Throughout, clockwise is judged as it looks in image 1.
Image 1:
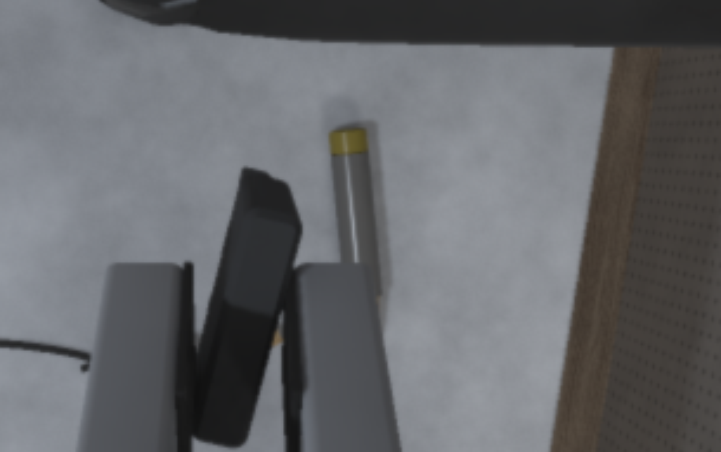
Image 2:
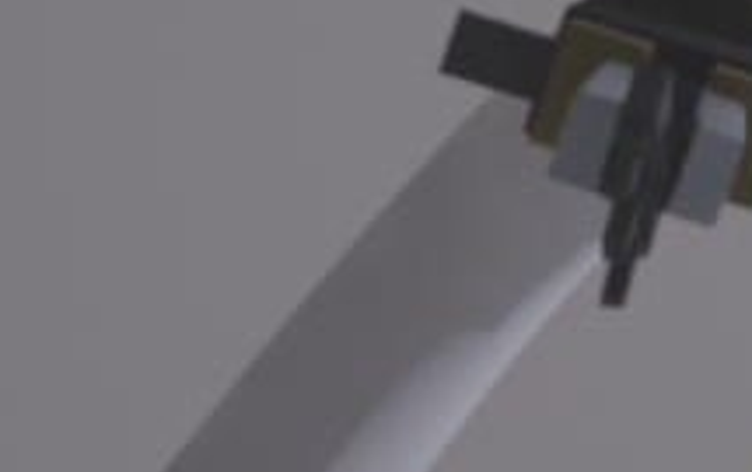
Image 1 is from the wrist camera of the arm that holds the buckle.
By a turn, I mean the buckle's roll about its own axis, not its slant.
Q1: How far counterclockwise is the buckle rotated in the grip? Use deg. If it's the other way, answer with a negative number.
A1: -13.8
